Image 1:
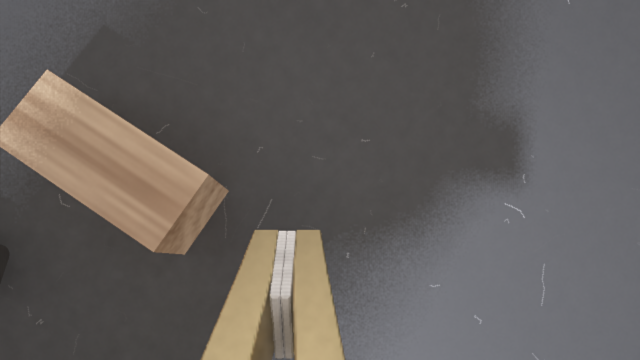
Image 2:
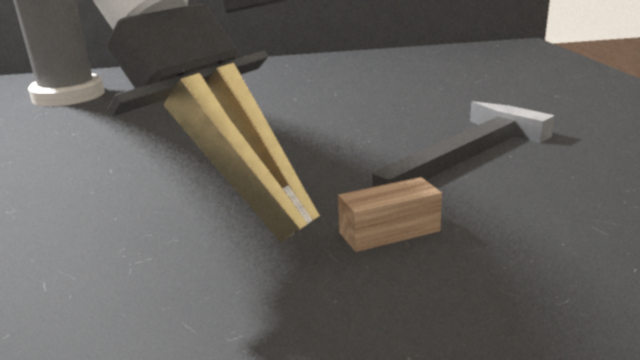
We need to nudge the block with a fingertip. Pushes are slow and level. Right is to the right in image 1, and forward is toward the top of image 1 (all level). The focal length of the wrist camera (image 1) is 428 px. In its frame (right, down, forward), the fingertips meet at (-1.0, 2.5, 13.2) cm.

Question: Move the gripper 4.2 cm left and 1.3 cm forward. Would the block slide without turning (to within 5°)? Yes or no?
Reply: No
